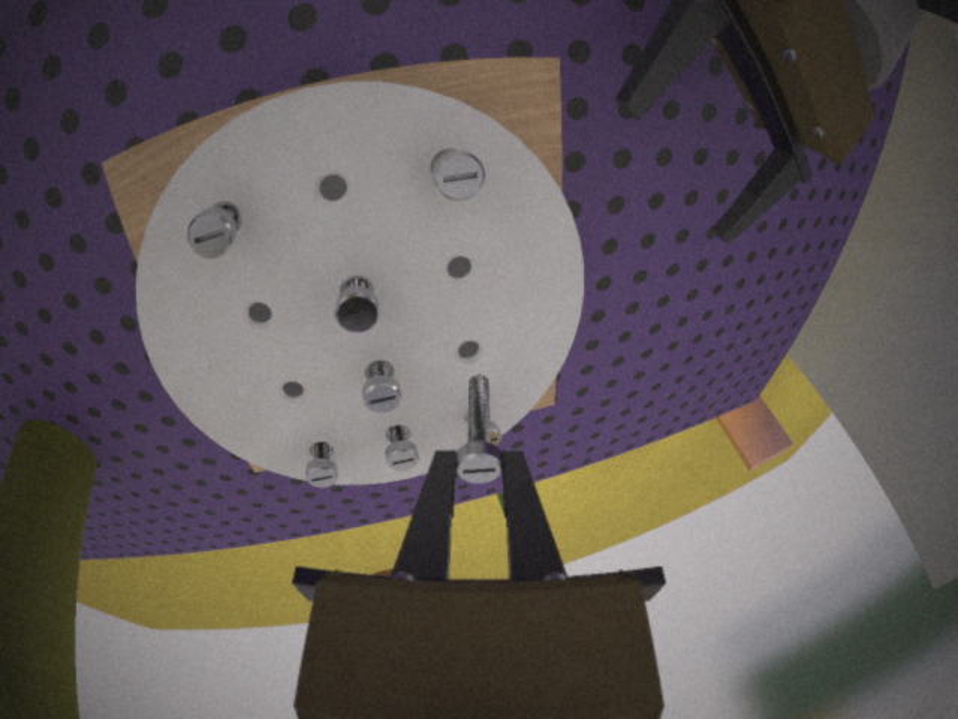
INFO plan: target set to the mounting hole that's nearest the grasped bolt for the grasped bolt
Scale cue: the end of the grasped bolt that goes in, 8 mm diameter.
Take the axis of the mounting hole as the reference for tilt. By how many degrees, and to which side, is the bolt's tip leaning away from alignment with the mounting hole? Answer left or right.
14 degrees, right
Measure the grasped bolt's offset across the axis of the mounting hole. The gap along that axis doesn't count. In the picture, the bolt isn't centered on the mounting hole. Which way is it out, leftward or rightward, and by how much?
Leftward, 1.0 mm
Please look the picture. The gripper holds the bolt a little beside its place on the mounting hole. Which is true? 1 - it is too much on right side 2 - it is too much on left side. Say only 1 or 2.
2
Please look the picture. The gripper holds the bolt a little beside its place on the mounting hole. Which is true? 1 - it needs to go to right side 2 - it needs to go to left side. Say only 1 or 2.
1
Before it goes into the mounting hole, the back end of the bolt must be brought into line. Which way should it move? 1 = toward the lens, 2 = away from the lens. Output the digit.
2
